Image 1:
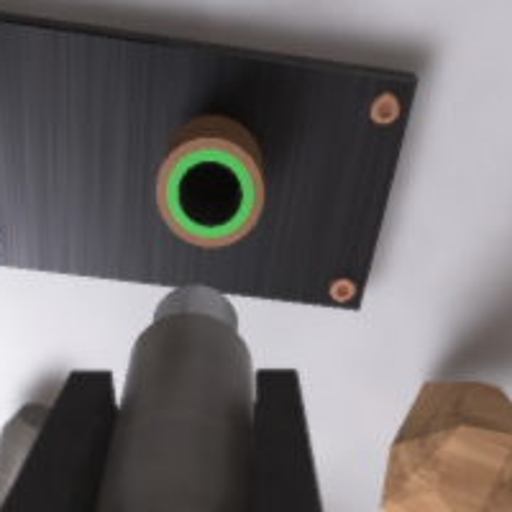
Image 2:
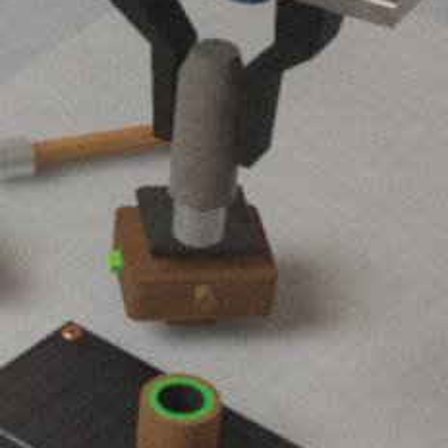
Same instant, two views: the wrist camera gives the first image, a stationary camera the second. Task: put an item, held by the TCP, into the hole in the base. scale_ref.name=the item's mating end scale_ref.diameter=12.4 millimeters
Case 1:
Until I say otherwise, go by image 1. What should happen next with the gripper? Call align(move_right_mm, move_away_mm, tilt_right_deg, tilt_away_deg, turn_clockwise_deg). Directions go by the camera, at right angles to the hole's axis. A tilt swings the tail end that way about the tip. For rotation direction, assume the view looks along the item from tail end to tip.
align(0.1, 0.0, 0, 0, 0)
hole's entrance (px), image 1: (210, 194)
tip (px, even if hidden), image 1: (196, 319)
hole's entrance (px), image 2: (181, 398)
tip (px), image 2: (197, 237)
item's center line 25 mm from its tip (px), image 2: (205, 152)
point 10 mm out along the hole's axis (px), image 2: (184, 368)
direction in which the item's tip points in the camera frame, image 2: [-0.08, 0.85, 0.52]
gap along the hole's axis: 51 mm
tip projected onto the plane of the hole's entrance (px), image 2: (180, 398)
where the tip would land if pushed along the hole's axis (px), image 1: (209, 194)
